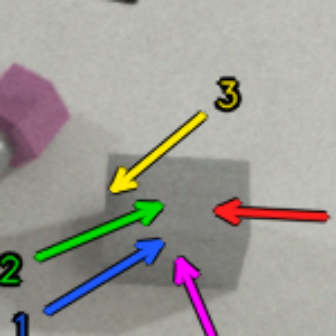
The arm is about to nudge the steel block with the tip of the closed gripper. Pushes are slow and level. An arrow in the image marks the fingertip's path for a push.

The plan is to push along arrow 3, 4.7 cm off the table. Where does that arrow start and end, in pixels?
From (202, 116) to (114, 188)

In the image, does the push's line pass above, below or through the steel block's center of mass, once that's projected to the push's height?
Above it

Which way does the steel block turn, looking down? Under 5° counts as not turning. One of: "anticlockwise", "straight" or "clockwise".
anticlockwise
